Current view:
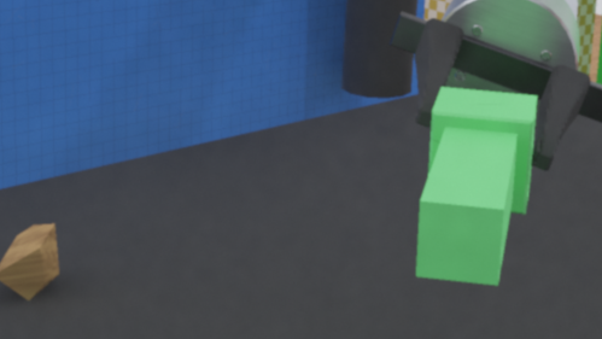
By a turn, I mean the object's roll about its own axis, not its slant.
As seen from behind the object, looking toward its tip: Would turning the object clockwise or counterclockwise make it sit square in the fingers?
counterclockwise
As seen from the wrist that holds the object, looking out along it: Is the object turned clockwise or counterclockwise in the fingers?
clockwise
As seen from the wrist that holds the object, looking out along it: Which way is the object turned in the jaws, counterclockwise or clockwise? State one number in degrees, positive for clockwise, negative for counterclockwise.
16
